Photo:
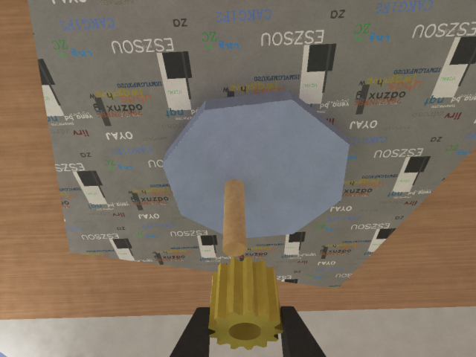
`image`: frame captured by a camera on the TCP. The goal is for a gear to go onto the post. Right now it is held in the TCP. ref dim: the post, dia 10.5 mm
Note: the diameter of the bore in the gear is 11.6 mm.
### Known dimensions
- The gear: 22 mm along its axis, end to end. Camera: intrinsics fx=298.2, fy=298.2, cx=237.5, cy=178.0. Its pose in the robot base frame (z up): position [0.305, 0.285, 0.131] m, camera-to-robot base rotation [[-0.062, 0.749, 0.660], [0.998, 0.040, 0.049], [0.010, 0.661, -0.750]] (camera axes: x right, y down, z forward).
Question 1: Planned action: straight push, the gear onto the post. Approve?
No. Tilt the gear's rear end 6° away from the camera, pivoting on its leading end. Move the gear 4.0 mm left and 1.7 mm toward the camera. Then slide it straight on.
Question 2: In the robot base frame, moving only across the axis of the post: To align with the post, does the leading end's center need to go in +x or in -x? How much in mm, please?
-x, 1.4 mm
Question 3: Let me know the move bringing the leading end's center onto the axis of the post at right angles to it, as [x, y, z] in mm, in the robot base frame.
[-1.4, -4.1, 0.0]
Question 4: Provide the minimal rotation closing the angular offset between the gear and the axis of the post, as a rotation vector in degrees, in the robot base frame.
[-1, 6, 0]
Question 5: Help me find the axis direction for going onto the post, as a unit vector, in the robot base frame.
[0.00, 0.00, -1.00]
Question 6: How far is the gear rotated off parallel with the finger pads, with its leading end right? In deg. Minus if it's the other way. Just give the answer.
1
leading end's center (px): (244, 277)
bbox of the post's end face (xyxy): [222, 242, 246, 256]
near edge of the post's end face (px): (234, 242)
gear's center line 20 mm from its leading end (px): (245, 325)
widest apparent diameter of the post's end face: 24 px
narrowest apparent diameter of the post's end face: 14 px
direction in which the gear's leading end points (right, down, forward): [0.01, -0.57, 0.82]
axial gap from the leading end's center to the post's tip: 12.5 mm
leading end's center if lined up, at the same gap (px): (234, 275)
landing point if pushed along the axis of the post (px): (243, 251)
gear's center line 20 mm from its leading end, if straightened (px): (245, 328)
